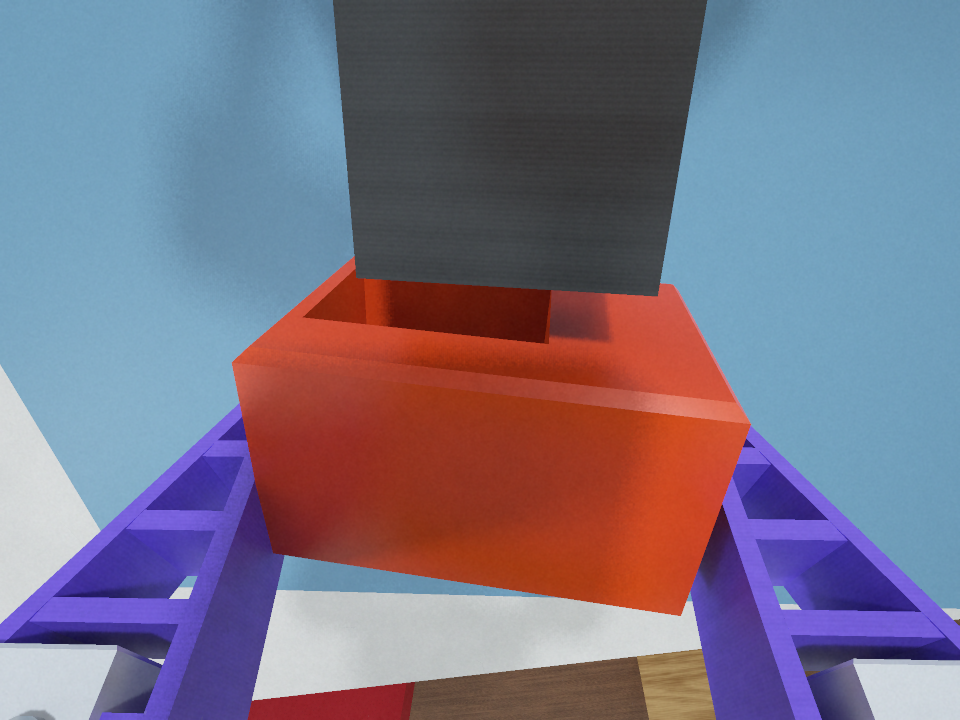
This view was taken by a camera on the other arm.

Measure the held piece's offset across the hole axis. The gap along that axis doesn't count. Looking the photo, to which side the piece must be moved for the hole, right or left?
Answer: Left

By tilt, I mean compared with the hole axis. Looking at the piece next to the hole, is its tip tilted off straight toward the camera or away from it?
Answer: Its tip is tilted off toward the camera.

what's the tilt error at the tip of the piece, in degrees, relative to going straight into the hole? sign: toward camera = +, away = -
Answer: +4°

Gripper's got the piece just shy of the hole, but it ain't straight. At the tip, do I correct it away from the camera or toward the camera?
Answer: Away

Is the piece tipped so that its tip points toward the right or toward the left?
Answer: Its tip points toward the right.

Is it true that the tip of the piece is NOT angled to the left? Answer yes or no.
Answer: yes

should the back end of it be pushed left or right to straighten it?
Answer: right

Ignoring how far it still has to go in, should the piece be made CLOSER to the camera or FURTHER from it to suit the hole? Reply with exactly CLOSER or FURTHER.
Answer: FURTHER

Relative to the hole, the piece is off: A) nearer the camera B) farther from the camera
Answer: A
